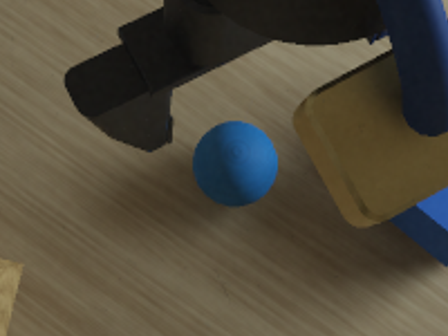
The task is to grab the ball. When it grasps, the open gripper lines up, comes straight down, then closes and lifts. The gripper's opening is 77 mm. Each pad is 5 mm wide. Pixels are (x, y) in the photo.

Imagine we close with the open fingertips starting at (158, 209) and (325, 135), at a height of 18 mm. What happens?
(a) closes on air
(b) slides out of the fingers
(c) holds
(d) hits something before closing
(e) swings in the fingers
c
